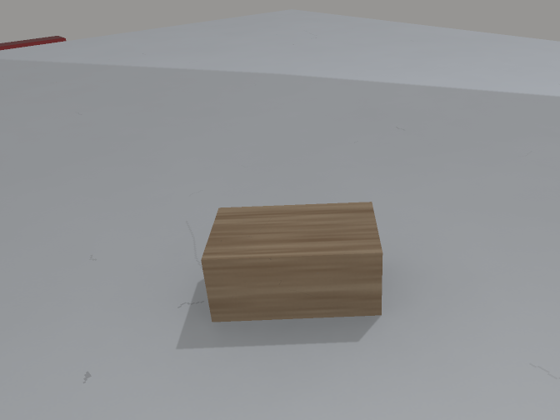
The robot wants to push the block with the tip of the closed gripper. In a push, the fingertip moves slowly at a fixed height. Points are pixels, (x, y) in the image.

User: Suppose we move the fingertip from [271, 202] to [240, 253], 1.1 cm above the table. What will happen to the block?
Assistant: It slides, and turns counterclockwise by about 45° (seen from above).
